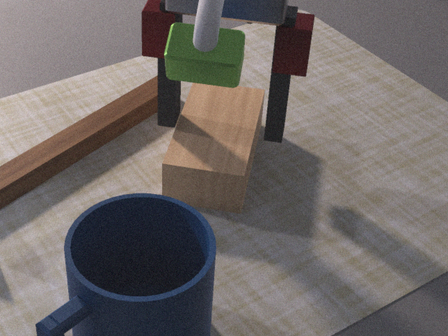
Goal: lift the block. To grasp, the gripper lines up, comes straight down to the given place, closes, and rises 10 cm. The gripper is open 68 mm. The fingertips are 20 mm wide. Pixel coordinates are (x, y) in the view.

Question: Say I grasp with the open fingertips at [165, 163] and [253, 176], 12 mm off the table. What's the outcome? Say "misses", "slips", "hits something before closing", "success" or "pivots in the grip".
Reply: success
